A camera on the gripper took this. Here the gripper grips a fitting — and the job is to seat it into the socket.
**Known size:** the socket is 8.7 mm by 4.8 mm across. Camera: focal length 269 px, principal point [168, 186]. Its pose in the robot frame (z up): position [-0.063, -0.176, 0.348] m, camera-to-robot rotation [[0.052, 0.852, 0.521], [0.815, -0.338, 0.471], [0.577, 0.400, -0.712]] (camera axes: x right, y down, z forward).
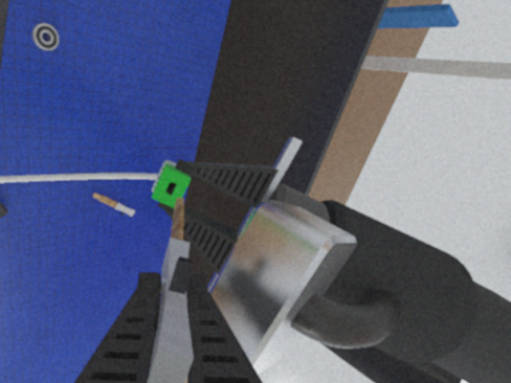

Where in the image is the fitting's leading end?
[178, 203]
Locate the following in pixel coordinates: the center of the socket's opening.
[170, 188]
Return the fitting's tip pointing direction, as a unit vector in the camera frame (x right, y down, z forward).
[0.06, -0.30, 0.95]
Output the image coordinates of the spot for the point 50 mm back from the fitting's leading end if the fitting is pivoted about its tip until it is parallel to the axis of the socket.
[180, 244]
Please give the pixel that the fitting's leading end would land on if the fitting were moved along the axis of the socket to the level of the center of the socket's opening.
[178, 192]
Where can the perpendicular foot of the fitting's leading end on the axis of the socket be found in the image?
[170, 199]
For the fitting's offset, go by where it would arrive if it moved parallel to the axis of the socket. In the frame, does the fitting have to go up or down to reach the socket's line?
It has to go up in the frame.
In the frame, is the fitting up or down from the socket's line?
It's down from the line in the frame.
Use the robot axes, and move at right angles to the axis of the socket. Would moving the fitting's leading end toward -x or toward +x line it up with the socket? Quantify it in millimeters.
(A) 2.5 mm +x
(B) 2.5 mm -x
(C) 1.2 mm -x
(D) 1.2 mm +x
B
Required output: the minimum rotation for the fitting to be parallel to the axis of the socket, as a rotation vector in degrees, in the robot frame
[-2, -3, -3]
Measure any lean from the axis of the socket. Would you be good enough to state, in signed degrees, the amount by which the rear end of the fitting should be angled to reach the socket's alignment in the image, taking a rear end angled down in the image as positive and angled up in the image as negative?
-4.2°
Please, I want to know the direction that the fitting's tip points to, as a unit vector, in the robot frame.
[0.24, 0.60, -0.76]
